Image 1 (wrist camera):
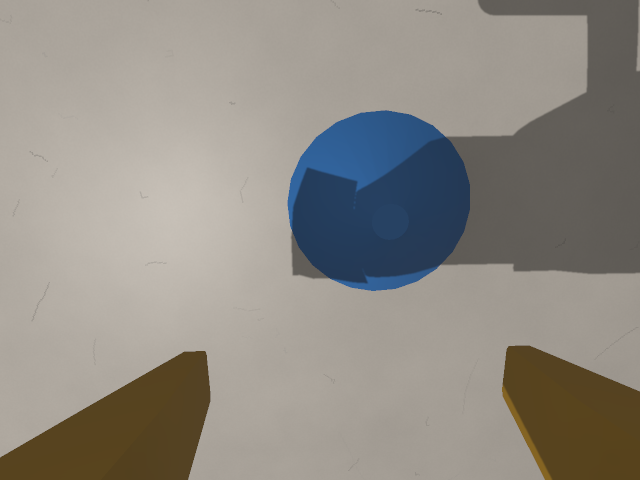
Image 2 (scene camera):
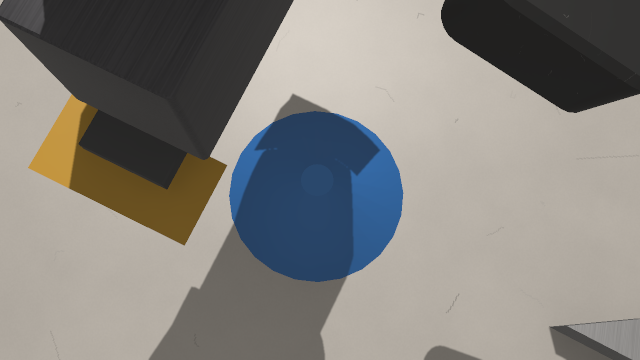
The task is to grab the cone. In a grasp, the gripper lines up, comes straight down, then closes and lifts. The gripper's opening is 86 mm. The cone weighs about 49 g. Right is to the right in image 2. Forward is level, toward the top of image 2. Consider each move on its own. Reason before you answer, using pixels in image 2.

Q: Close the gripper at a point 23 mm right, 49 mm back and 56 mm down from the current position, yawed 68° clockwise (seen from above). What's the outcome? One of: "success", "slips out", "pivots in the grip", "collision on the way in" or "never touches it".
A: Open fingertips: (209, 227) and (413, 240)
Their height above the table: 12 mm
Way in: clear.
The fingers overlap it by 13 mm from their tips.
They meet a corner or a slope.
That's too steep for friction to hold.
Answer: slips out

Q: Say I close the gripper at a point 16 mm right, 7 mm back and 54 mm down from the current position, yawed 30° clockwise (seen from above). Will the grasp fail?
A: Open fingertips: (209, 192) and (377, 85)
Their height above the table: 15 mm
Way in: clear.
The fingers overlap it by 7 mm from their tips.
They meet a corner or a slope.
That's too steep for friction to hold.
Answer: Yes.
